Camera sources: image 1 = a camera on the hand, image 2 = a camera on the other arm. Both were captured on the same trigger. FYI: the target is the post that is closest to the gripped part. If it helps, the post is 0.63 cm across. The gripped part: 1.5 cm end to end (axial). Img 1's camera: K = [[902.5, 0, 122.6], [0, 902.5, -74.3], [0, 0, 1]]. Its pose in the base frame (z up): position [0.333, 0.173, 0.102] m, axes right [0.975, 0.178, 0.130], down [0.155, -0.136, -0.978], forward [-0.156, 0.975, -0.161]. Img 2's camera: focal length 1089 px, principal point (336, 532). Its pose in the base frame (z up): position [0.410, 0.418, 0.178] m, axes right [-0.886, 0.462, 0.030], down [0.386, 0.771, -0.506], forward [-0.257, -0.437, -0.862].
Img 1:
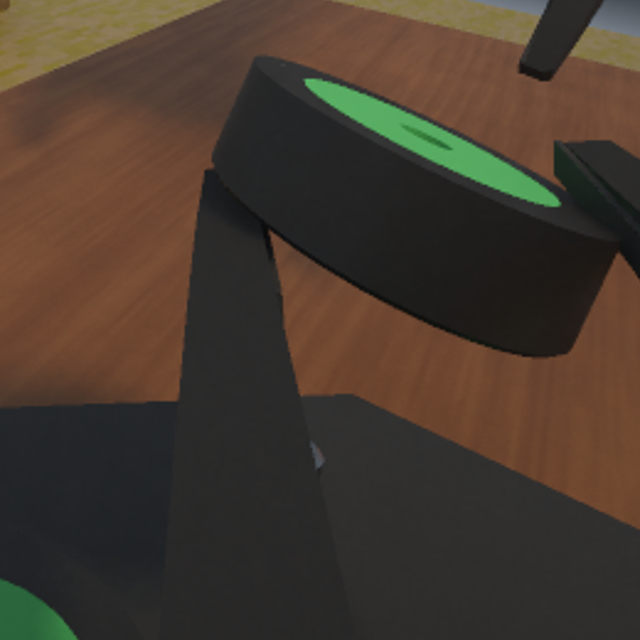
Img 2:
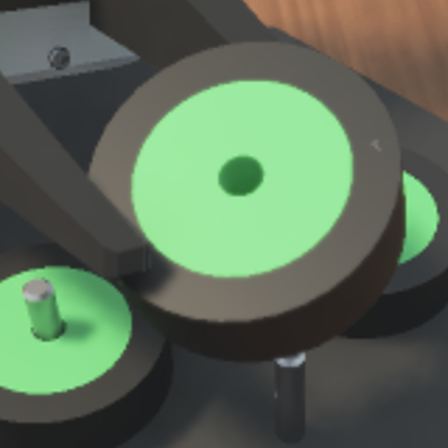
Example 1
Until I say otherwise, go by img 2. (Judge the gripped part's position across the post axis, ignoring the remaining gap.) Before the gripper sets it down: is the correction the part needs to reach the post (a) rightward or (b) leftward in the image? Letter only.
a
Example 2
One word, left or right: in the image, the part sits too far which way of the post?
left
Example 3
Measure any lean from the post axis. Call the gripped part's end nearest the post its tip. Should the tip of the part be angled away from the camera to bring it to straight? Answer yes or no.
no
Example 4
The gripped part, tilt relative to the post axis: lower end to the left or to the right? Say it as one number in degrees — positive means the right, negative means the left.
10
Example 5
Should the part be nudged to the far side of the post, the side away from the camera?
Yes
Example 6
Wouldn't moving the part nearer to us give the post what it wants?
No
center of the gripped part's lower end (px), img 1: (379, 240)
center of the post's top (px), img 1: (302, 447)
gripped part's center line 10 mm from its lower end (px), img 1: (409, 173)
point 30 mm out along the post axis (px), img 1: (337, 254)
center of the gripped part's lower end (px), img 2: (260, 229)
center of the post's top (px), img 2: (289, 351)
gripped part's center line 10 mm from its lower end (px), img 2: (248, 195)
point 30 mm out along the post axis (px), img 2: (288, 238)
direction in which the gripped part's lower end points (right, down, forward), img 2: [0.13, 0.27, 0.95]
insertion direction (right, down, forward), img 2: [-0.03, 0.51, 0.86]
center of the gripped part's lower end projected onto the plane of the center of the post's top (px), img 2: (265, 357)
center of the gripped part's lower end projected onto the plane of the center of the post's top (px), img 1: (337, 460)
